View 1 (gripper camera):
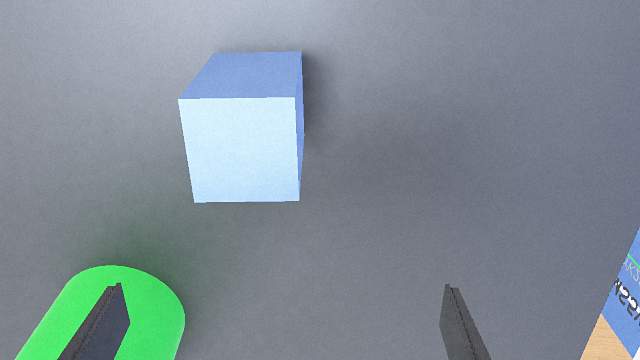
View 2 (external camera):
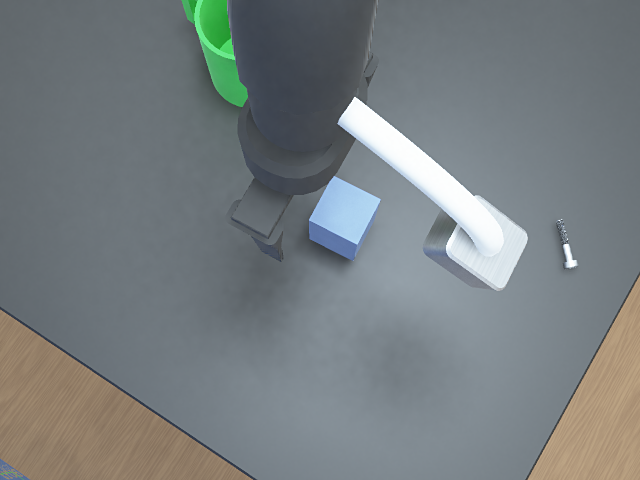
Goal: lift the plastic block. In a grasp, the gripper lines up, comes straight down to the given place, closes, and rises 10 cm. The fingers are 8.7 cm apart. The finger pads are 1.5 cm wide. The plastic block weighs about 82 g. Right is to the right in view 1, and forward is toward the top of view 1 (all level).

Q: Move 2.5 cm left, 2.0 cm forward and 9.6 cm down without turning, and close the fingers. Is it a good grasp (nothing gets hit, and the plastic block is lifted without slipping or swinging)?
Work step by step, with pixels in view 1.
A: Open fingertips: (137, 111) and (340, 112)
Their height above the table: 1.5 cm
Way in: clear.
The fingers overlap it by 4.6 cm from their tips.
Width at the pads: 3.7 cm
Once gripped, the pads press on it head-on.
Weight: about 82 g
Center of mass: (252, 120), 0.2 cm horizontally from the middle of where it's gripped
The pads can hold that.
Answer: Yes

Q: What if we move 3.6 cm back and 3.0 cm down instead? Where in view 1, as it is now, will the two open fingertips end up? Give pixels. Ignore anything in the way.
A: (172, 321) and (412, 322)

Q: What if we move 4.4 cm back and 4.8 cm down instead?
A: (187, 303) and (403, 304)
